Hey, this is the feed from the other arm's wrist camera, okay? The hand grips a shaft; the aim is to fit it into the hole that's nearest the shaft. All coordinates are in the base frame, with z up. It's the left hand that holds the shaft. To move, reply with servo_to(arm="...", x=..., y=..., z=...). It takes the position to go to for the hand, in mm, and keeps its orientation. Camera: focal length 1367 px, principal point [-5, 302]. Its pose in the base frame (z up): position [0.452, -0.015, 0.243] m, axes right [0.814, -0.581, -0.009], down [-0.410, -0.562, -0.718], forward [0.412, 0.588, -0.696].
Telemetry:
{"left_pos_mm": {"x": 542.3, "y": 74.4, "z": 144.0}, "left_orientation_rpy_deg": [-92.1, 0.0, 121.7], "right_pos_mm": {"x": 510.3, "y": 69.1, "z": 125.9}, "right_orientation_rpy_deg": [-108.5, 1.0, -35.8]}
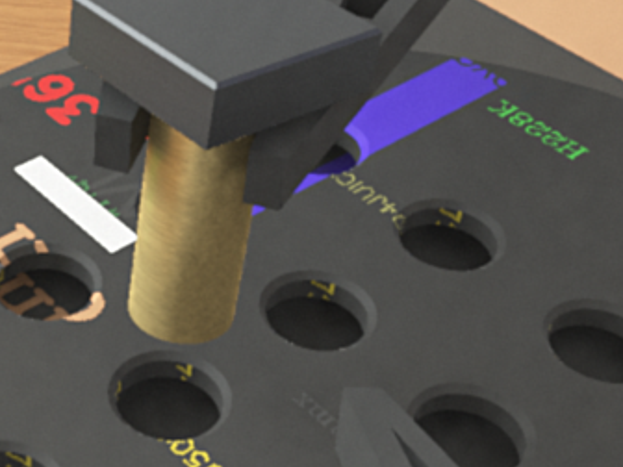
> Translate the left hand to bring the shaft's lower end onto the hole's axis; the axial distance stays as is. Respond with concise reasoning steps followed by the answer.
Now at {"x": 542.3, "y": 74.4, "z": 144.0}
Move by {"x": -0.7, "y": -0.5, "z": 0.0}
x: 542.3 - 0.7 = 541.6
y: 74.4 - 0.5 = 73.9
z: 144.0 + 0.0 = 144.0
Answer: servo_to(arm="left", x=541.6, y=73.9, z=144.0)
